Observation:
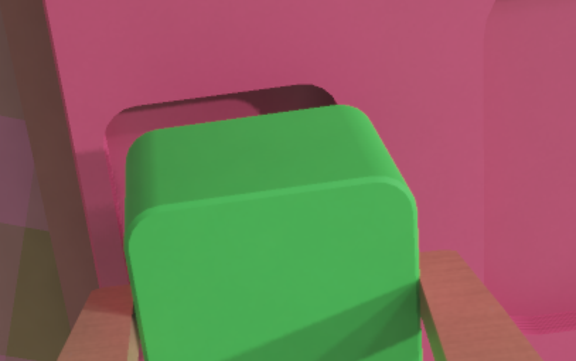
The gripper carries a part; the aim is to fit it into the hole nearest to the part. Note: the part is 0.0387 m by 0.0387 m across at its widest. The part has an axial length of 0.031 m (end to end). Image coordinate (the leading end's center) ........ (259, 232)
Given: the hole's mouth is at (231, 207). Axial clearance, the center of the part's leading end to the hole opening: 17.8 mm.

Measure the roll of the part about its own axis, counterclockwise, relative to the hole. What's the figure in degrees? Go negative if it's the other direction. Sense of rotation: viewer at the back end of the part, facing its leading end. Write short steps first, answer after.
Across its leading end, its midline runs from (143, 248) to (374, 216)
Matched to the hole, that would run from (143, 248) to (374, 216)
So it's rolled about 0°
So: 0

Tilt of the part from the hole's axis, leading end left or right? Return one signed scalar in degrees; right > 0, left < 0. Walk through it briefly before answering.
Leading end at (259, 232)
30 mm back along its center line: (280, 320)
If it were straight, that would be at (278, 320)
The difference has a component of 2.2 px right
At about 7.28 px/mm, that's 2.2 / 7.28 = 0.3 mm
Its back end leans asin(0.3 / 30) = 1° that way, so its leading end points left
So: -1

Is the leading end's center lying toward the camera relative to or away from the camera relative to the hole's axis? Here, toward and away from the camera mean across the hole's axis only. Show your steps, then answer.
Leading end at (259, 232), hole at (231, 207)
Gap along the axis ≈ 17.8 mm
Pushed straight in, it lands at (250, 190)
Its miss has a component of 12.7 px toward the camera
Scale that way ≈ 5.34 px/mm
Offset = 12.7 / 5.34 = 2.4 mm
So: Toward

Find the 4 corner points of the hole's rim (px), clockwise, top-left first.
(97, 111), (338, 78), (353, 293), (135, 323)

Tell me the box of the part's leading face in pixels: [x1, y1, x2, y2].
[124, 103, 380, 348]

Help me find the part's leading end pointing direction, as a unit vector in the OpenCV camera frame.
[-0.08, -0.50, 0.86]
